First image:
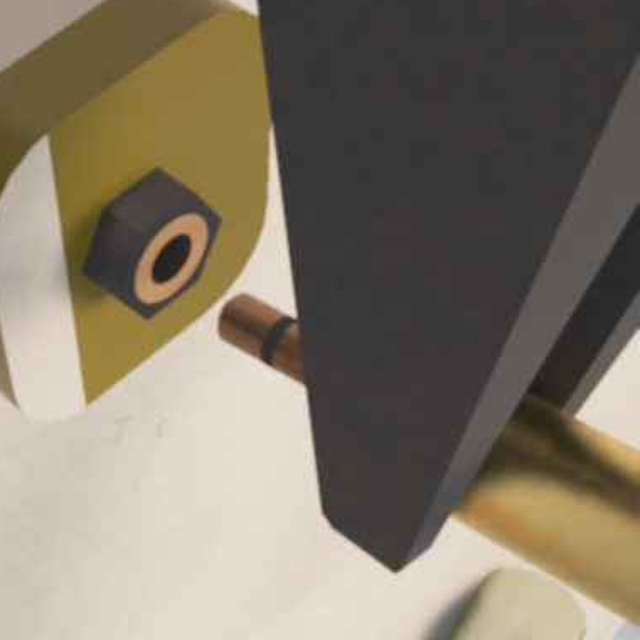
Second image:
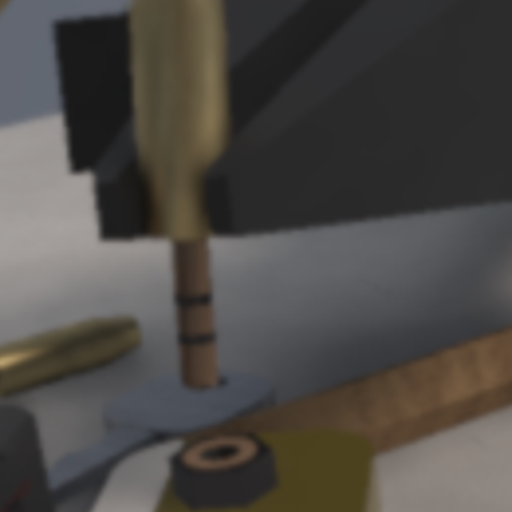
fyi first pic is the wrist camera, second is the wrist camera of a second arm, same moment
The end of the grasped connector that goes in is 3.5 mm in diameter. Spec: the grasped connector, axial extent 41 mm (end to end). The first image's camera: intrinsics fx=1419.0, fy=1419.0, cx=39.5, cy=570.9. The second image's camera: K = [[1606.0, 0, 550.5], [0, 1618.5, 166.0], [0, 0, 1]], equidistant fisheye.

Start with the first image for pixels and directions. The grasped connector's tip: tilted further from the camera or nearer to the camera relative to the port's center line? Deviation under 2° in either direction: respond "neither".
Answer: further
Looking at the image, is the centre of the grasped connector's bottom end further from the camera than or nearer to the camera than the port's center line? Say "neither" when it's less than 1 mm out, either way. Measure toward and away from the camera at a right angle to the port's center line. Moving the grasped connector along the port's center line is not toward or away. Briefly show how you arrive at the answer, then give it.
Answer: The first image: tip at (229, 313), port at (171, 259)
The second image: tip at (200, 387), port at (220, 453)
Let g be the gap along the axis, d the offset away from the first image's camera, and s the offset downward in the first image
s ≈ 0.6 mm
In the first image it looks 5.2 mm out along the axis: 0.86 g + 0.51 d = 5.2
In the second image it looks 6.1 mm out along the axis: 0.93 g - 0.35 d - 0.12 s = 6.1
Solving: g = 6.4 mm, d = -0.6 mm
=> neither
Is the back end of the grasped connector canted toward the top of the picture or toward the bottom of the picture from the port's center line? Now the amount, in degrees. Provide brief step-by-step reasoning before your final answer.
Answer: Tip at (229, 313)
20 mm back along its center line: (485, 454)
If it were straight, that would be at (468, 489)
The difference has a component of 37.9 px toward the top of the picture
At about 17.37 px/mm, that's 37.9 / 17.37 = 2.2 mm
Its back end leans asin(2.2 / 20) = 6° that way, so its tip points toward the bottom of the picture
=> up, 6°
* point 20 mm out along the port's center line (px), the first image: (395, 422)
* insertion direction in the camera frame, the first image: [-0.66, -0.61, 0.45]
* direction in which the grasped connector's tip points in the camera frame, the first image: [-0.68, -0.51, 0.52]
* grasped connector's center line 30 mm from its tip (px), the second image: (179, 51)
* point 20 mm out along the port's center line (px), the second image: (187, 241)
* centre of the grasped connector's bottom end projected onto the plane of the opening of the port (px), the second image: (211, 453)
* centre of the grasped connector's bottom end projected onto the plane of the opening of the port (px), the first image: (161, 263)
